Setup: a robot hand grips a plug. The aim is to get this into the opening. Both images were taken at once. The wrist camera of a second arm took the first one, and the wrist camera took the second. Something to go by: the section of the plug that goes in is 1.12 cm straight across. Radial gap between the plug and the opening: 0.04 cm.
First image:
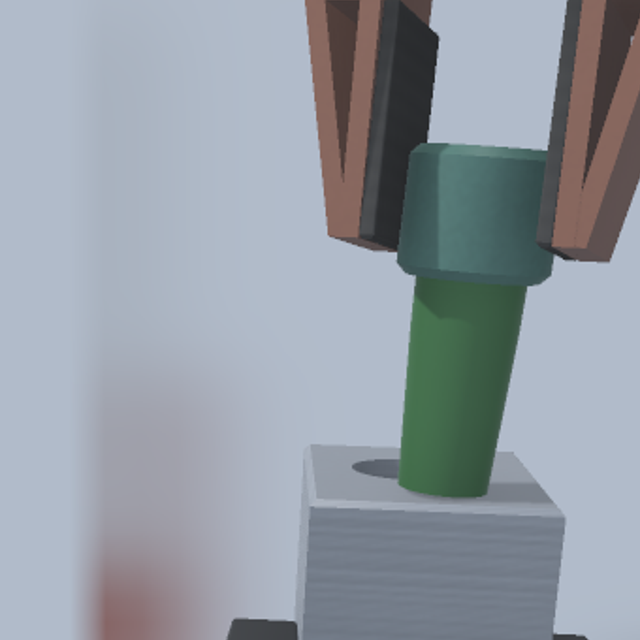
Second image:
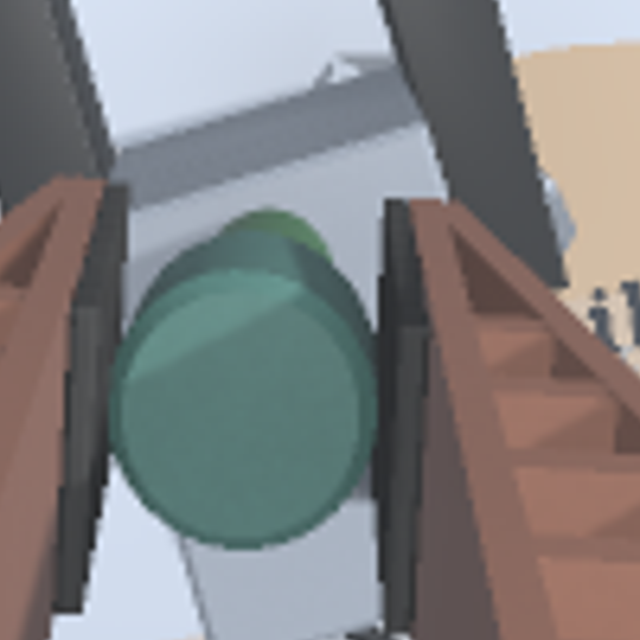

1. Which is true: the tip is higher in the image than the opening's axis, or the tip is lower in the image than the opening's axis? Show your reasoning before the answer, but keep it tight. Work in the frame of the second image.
Tip at (269, 275), opening at (356, 417)
Gap along the axis ≈ 0.4 mm
Pushed straight in, it lands at (269, 274)
Its miss has a component of 142.4 px up in the image
Scale that way ≈ 14.19 px/mm
Offset = 142.4 / 14.19 = 10.0 mm
Answer: higher

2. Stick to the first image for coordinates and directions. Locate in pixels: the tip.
(442, 487)

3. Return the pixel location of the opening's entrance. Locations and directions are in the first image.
(403, 469)

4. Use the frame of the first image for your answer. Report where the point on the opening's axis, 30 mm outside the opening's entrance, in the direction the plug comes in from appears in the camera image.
(424, 199)

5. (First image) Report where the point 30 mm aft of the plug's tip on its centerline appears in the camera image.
(482, 199)

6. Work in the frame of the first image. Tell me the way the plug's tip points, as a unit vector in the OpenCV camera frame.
[-0.07, 0.95, 0.30]

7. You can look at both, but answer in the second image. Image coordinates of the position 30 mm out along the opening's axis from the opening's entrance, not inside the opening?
(377, 554)

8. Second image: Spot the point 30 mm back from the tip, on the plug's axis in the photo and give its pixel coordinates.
(245, 389)

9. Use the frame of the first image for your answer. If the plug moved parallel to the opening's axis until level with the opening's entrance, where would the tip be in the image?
(442, 491)

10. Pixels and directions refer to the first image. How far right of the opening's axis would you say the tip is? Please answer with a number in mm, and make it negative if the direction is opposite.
4.4

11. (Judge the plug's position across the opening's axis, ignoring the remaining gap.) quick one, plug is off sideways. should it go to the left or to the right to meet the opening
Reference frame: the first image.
to the left
